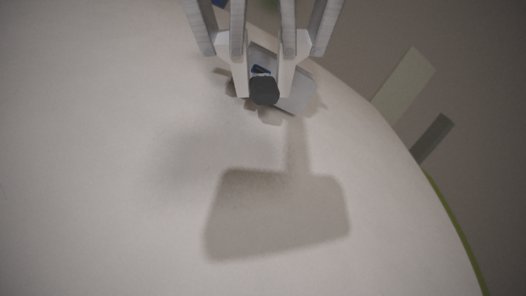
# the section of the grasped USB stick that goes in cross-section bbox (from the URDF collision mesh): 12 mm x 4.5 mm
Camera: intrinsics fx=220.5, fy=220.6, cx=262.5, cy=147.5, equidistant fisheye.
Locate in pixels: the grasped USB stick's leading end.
(260,76)
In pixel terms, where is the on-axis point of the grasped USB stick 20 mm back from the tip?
(263,86)
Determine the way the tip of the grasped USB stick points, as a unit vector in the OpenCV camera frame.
[-0.08, -0.61, 0.79]
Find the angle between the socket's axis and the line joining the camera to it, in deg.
20
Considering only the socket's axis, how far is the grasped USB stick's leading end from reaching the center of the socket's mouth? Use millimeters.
11.3 mm
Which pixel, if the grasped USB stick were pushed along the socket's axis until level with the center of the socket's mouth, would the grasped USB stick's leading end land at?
(259,71)
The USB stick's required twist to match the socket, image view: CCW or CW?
CW
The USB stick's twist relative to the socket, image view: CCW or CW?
CCW
